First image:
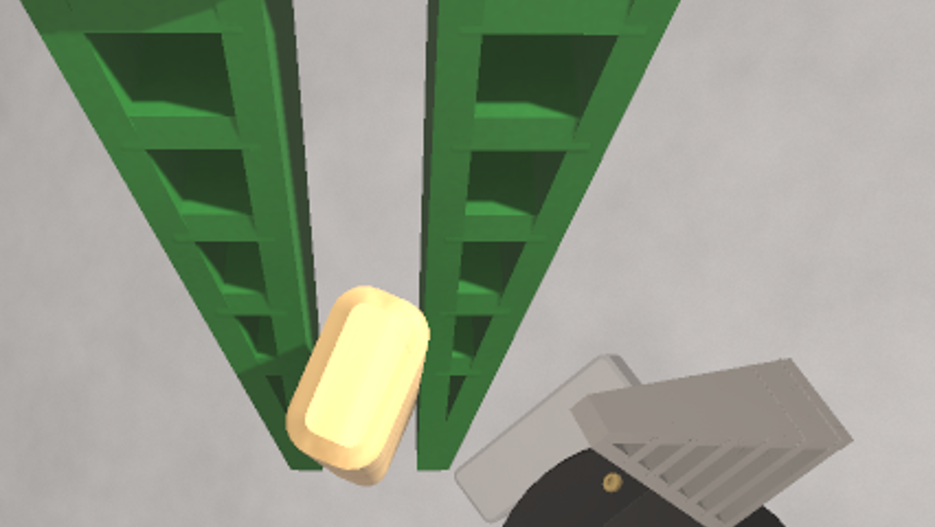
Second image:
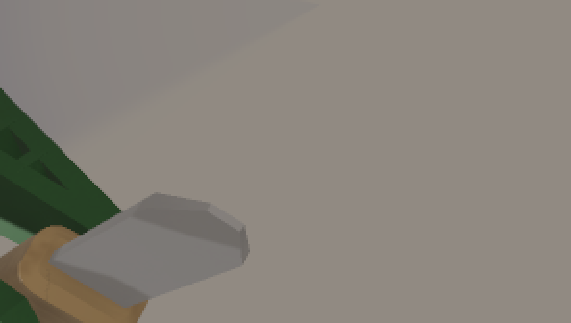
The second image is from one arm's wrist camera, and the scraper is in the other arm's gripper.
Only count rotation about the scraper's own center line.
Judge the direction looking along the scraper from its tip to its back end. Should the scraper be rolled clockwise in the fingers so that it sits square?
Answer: yes
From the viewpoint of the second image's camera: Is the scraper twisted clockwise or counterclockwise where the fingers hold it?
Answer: counterclockwise
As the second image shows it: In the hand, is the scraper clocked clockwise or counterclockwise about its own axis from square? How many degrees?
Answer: counterclockwise, 23°
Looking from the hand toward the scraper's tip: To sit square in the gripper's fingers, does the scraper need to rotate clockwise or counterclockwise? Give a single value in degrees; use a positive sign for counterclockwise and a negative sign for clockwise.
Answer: 23
